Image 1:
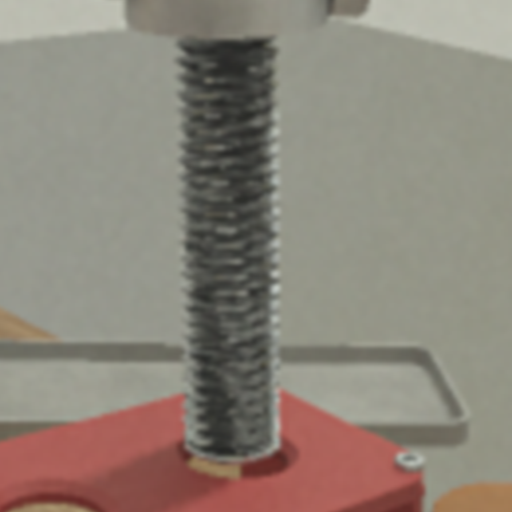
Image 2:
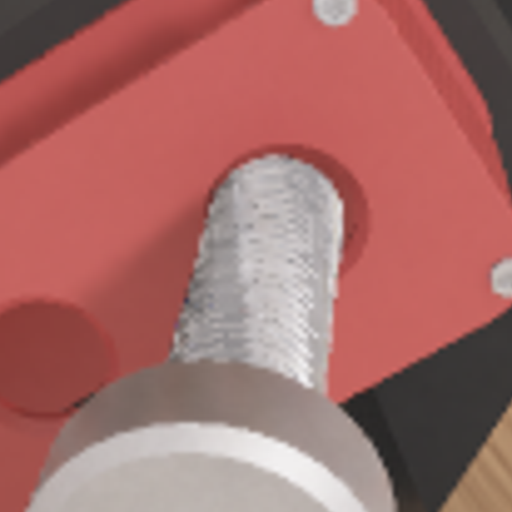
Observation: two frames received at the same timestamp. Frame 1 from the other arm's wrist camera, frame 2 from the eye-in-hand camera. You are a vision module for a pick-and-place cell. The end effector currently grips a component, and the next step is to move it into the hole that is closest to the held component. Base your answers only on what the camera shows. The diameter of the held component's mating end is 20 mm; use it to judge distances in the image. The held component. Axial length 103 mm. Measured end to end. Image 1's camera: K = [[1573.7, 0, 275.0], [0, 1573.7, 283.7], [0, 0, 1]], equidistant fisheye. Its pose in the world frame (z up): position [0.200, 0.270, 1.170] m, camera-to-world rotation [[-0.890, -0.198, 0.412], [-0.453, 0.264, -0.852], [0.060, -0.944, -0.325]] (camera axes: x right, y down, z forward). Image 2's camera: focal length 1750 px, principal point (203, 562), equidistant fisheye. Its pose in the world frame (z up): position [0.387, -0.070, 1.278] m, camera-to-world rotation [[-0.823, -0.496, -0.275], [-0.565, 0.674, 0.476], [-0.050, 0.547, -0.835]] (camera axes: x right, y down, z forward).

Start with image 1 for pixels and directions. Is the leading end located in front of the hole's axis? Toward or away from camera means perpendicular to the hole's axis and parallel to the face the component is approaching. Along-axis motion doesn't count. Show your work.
Image 1: leading end at (231, 445), hole at (238, 451)
Image 2: leading end at (278, 214), hole at (286, 222)
Let g be the gap along the axis, d the offset away from image 1's camera, and s the offset to the right in image 1
s ≈ -1.4 mm
In image 1 it looks 1.2 mm out along the axis: 0.91 g + 0.42 d = 1.2
In image 2 it looks -1.1 mm out along the axis: 0.38 g - 0.92 d + 0.12 s = -1.1
Solving: g = 0.7 mm, d = 1.3 mm
So: No

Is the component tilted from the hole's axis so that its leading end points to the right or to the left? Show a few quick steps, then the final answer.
Leading end at (231, 445)
50 mm back along its center line: (228, 210)
If it were straight, that would be at (244, 210)
The difference has a component of 16.3 px to the left
At about 5.17 px/mm, that's 16.3 / 5.17 = 3.2 mm
Its back end leans asin(3.2 / 50) = 4° that way, so its leading end points to the right
So: Right
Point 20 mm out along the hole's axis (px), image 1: (243, 360)
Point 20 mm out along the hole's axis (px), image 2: (285, 275)
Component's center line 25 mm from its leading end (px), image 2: (264, 282)
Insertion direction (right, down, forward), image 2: [0.05, -0.55, 0.84]
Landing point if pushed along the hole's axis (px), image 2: (278, 213)
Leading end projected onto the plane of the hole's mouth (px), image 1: (231, 448)
